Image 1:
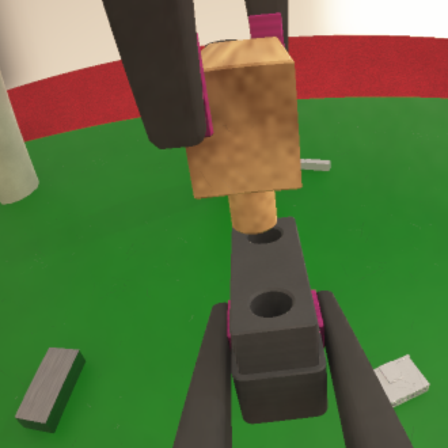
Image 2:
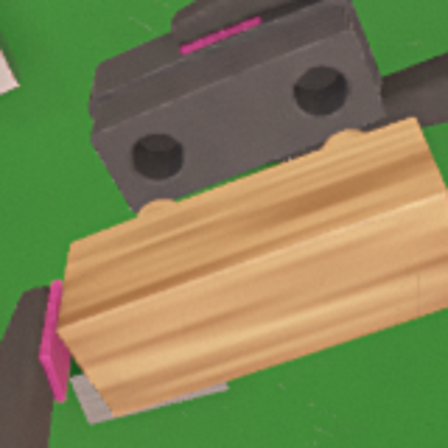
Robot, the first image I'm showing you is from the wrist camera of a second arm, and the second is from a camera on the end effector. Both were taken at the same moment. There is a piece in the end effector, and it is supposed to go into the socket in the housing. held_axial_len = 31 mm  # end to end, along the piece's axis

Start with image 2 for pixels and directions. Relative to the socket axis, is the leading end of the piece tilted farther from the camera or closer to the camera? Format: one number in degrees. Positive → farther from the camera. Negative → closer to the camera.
1
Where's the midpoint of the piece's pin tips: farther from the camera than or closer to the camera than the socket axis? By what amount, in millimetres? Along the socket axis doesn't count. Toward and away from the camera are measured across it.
farther, 0.3 mm
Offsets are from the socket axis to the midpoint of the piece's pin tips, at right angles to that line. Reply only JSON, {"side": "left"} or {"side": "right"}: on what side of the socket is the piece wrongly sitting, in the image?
{"side": "right"}
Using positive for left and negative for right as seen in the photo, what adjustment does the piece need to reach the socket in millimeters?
+1.6 mm
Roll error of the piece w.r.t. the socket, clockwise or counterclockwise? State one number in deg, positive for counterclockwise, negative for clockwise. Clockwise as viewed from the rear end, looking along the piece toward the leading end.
-1
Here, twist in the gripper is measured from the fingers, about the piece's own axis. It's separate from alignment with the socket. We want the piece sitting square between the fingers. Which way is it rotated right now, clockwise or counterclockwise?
Right now it's rotated counterclockwise, by 15°.
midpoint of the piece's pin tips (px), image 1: (254, 193)
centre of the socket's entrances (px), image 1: (267, 264)
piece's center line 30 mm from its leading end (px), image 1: (239, 53)
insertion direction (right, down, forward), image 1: [0.09, 0.76, 0.65]
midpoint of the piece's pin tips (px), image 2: (255, 186)
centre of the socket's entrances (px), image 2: (238, 126)
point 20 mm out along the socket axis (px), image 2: (244, 188)
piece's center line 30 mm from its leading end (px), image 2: (267, 310)
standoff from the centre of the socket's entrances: 19.3 mm
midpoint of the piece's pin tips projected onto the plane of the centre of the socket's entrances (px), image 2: (248, 126)
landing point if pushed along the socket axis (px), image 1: (264, 267)
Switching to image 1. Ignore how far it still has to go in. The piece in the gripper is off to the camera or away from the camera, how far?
To the camera, 1.4 mm.
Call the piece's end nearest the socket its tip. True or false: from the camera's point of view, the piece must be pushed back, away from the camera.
True
